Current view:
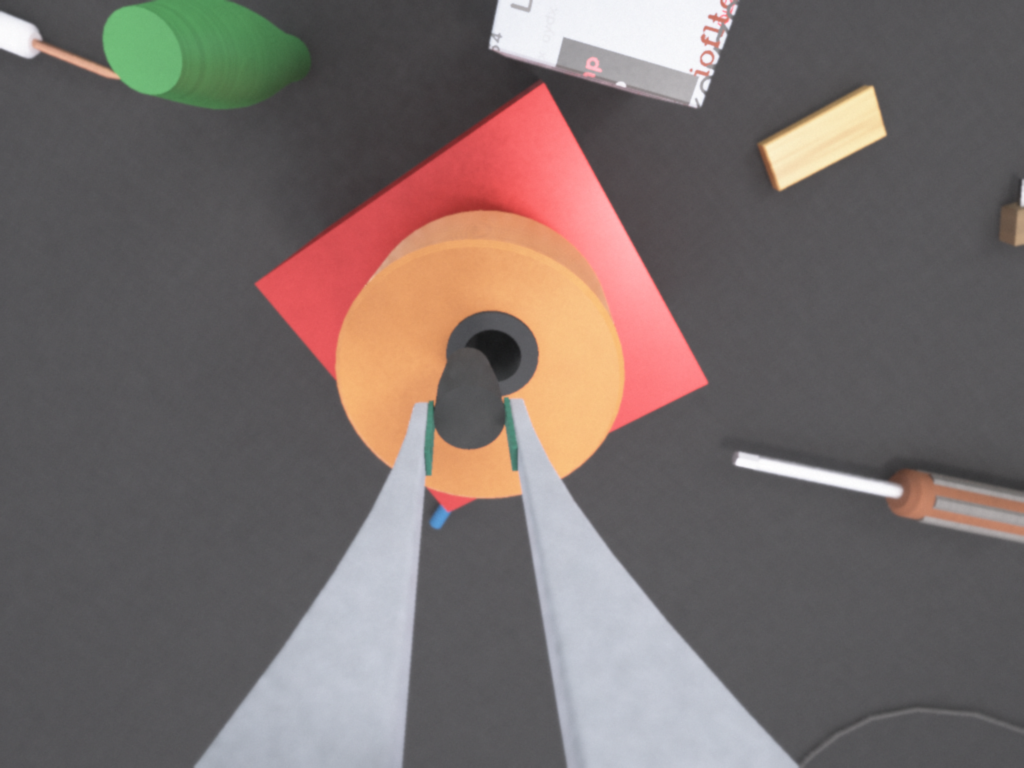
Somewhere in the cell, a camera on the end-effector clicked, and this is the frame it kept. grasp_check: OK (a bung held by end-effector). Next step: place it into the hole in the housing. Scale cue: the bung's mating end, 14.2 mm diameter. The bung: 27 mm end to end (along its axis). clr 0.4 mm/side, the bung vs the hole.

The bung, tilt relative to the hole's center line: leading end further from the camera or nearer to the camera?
Further
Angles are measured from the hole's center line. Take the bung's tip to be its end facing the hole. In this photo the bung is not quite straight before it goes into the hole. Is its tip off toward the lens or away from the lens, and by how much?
Away from the lens, 4°
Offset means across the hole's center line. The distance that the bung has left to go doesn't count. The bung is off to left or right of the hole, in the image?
Left
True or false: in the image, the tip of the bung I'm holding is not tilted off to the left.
False
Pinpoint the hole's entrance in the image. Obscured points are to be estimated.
[492, 356]
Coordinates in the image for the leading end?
[467, 367]
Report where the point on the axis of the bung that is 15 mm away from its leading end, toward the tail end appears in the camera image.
[468, 393]
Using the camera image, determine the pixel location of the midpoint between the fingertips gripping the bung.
[469, 409]
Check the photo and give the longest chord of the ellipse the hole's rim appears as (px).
58
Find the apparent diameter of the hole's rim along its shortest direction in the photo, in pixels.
52
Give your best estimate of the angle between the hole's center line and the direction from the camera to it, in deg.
25
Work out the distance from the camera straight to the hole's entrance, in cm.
15.7 cm
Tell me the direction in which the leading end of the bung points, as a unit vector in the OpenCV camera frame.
[-0.08, -0.41, 0.91]
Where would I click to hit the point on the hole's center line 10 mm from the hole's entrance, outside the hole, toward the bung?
[489, 373]
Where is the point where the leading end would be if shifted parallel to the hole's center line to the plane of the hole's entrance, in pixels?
[470, 356]
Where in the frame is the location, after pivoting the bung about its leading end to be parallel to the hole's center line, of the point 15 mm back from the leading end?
[461, 396]
